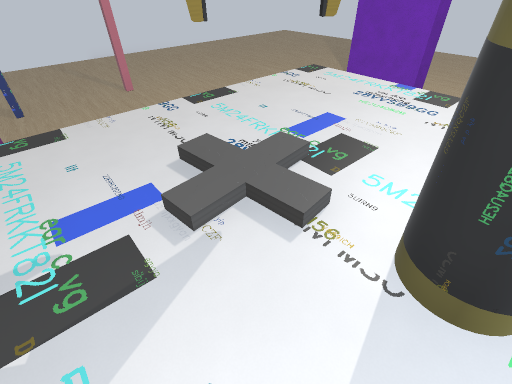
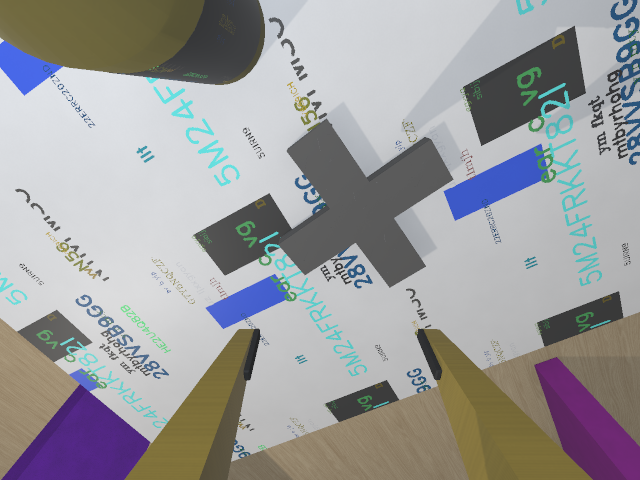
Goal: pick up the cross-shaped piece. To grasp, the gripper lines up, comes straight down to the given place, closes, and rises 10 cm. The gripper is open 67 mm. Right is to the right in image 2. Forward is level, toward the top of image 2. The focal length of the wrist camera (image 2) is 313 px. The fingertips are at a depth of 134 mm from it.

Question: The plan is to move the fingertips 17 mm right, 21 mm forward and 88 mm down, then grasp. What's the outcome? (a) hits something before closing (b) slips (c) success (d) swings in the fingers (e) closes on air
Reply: c

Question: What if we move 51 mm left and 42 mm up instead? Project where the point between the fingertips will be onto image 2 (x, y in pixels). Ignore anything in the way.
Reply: [181, 429]

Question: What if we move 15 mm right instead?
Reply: [373, 332]

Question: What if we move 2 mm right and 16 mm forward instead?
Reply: [344, 300]

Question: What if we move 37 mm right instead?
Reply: [425, 331]

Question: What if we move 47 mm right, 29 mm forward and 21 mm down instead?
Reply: [441, 249]

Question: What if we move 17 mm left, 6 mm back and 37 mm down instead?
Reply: [303, 294]

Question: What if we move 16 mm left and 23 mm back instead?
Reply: [301, 372]
